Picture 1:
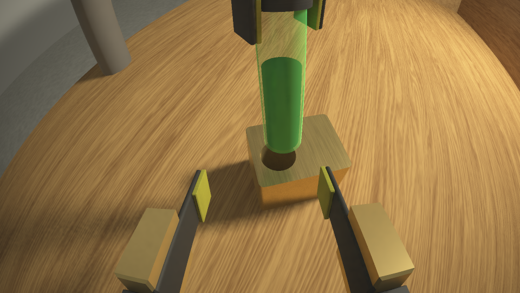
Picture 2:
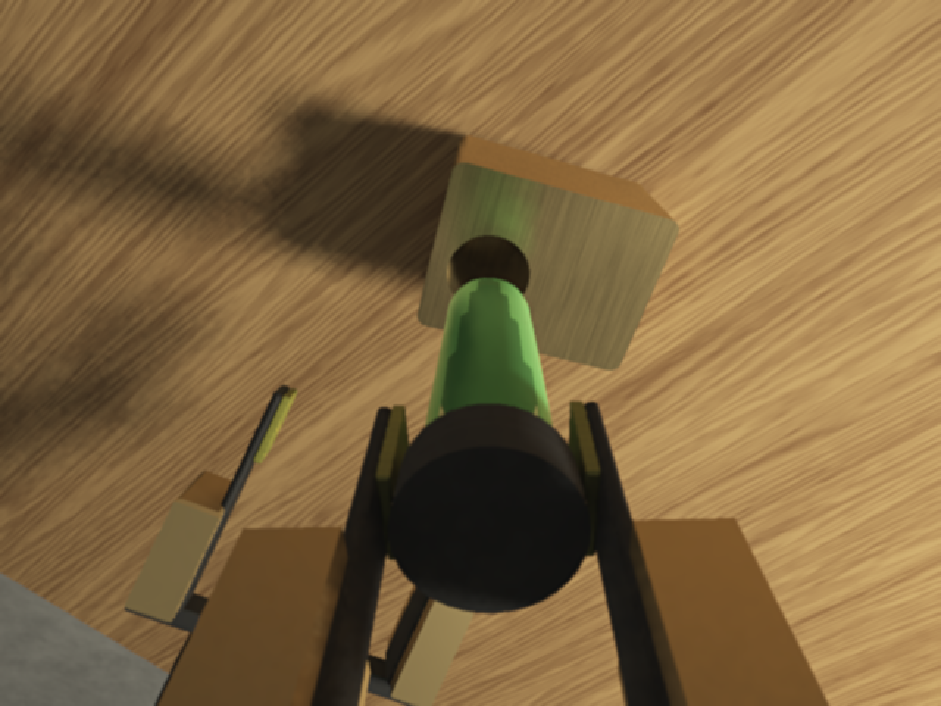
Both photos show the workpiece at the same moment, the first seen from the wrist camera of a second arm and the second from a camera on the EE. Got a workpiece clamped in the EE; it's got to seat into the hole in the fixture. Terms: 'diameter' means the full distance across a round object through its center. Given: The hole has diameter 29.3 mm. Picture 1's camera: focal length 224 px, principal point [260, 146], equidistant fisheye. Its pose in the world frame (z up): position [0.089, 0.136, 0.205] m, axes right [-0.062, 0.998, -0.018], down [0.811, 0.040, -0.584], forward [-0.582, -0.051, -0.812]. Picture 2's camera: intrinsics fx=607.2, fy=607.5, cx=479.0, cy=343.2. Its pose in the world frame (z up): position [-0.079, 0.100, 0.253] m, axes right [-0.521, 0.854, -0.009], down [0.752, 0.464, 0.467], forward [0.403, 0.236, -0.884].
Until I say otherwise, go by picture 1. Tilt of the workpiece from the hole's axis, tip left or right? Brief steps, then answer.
Tip at [282, 140]
50 mm back along its center line: [281, 79]
If it were straight, that would be at [288, 85]
The difference has a component of 6.7 px left
At about 1.8 px/mm, that's 6.7 / 1.8 = 3.7 mm
Its back end leans asin(3.7 / 50) = 4° that way, so its tip points right
So: Right

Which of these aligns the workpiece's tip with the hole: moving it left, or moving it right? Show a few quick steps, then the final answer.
Tip at [282, 140], hole at [278, 155]
Gap along the axis ≈ 25.1 mm
Pushed straight in, it lands at [280, 159]
Its miss has a component of 3.0 px right
Scale that way ≈ 1.23 px/mm
Offset = 3.0 / 1.23 = 2.4 mm
So: Left

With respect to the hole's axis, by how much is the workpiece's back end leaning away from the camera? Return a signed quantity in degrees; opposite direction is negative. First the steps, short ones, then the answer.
If it were straight, the workpiece would be seen about 38° from end-on
It's seen about 43° from end-on
Its back end leans 43 - 38 = 5° away from the camera, so its tip points towards the camera
So: 5

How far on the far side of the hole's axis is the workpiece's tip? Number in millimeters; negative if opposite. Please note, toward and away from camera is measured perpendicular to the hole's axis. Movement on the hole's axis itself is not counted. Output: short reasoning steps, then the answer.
Picture 1: tip at [282, 140], hole at [278, 155]
Picture 2: tip at [488, 317], hole at [488, 275]
Let g be the gap along the axis, d the offset away from picture 1's camera, and s the offset to the right in picture 1
s ≈ 2.4 mm
In picture 1 it looks 10.8 mm out along the axis: 0.55 g + 0.83 d - 0.01 s = 10.8
In picture 2 it looks 13.2 mm out along the axis: 0.37 g - 0.75 d + 0.55 s = 13.2
Solving: g = 25.0 mm, d = -3.5 mm
So: -3.5
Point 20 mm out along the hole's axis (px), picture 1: [279, 140]
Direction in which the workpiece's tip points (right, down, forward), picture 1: [0.08, 0.67, 0.74]
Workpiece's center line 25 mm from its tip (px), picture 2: [488, 345]
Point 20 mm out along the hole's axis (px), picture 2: [488, 298]
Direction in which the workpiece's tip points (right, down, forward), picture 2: [0.01, -0.35, 0.93]
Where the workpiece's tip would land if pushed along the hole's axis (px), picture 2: [488, 286]
